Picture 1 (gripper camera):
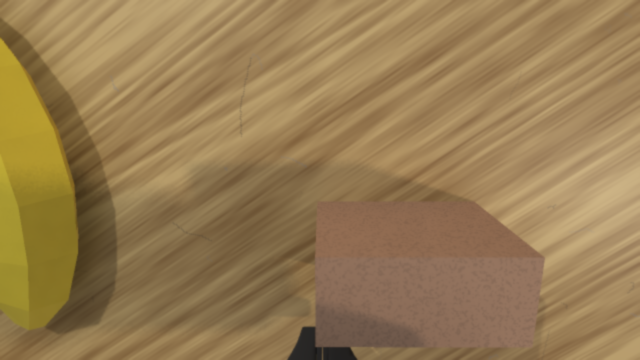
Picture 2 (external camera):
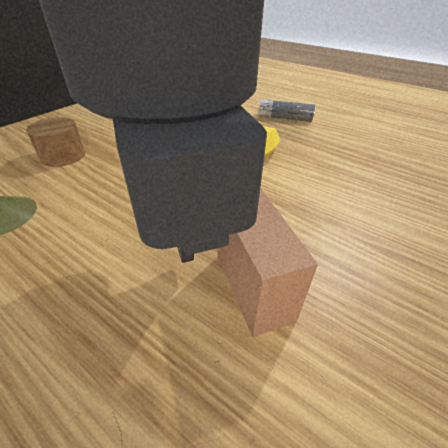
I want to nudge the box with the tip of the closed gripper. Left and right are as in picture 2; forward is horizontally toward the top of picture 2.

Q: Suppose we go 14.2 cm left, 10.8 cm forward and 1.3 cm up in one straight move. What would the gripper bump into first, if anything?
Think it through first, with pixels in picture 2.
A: Path of the gripper's tip: [185, 253] to [35, 150]
Height above the table: 1.3 cm to 2.6 cm
Nothing is in the way.
Answer: Nothing
